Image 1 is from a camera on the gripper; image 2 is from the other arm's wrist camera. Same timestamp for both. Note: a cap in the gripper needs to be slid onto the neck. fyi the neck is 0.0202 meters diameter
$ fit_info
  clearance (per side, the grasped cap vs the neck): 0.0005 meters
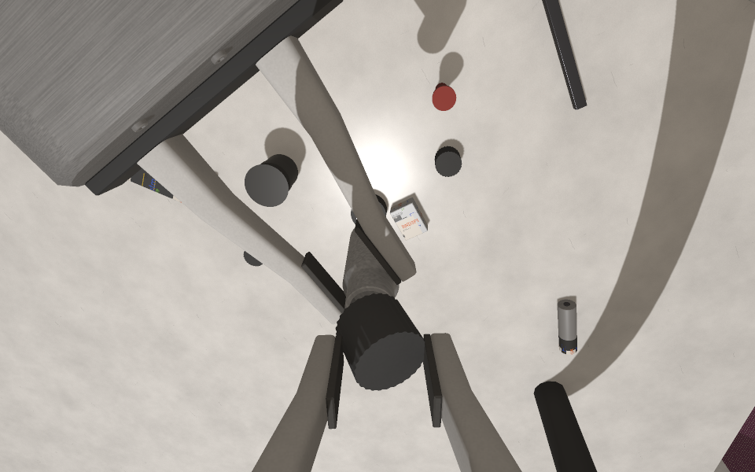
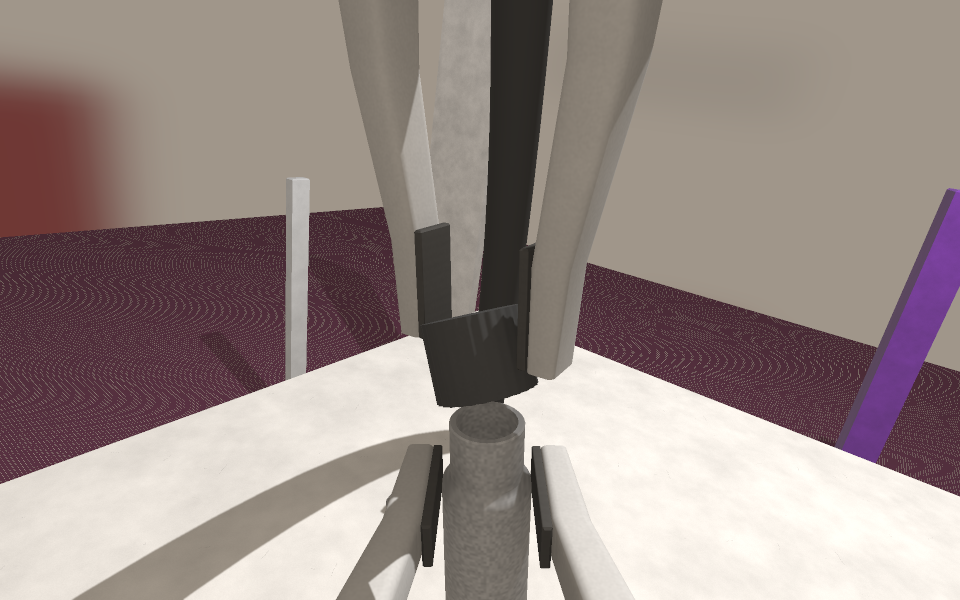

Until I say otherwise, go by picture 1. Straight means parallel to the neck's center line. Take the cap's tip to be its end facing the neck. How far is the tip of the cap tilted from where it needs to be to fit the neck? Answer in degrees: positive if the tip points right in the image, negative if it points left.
-22°

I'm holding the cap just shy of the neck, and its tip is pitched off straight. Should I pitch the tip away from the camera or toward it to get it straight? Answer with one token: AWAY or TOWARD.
AWAY

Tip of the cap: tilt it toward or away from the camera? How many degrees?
Away, 9°

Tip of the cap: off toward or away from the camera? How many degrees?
Toward, 9°
